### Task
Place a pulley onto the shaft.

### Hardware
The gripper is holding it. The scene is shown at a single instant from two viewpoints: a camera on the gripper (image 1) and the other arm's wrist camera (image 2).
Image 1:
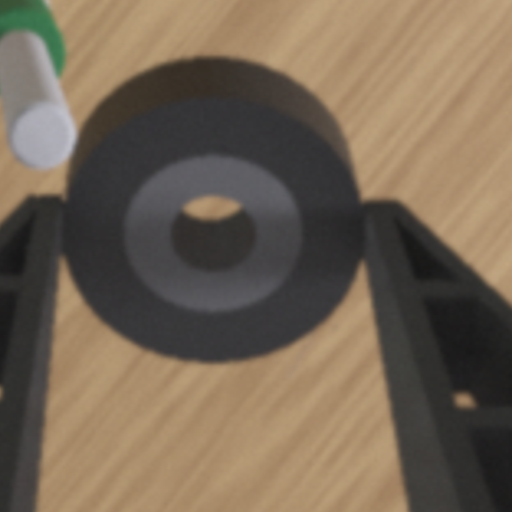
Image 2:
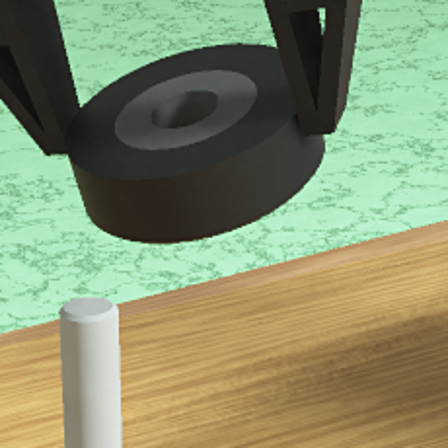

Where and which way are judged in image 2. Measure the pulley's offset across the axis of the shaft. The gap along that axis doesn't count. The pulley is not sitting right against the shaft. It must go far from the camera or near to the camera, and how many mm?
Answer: Far from the camera, by 7.6 mm.
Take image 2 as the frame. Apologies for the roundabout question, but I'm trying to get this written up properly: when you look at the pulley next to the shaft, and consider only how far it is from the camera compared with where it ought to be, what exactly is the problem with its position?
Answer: It's too close to the camera
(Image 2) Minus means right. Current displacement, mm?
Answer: -16.7 mm
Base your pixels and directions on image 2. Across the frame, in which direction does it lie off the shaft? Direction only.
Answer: right
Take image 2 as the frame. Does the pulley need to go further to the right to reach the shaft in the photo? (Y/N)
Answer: N
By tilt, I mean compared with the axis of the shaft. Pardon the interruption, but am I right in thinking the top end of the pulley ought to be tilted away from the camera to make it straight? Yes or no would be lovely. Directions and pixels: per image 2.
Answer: Yes
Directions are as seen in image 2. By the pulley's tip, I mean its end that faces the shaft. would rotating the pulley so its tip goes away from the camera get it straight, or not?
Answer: no
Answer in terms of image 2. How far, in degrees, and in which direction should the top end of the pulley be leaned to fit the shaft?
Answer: 13° to the right
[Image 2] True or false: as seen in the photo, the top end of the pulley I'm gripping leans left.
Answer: True
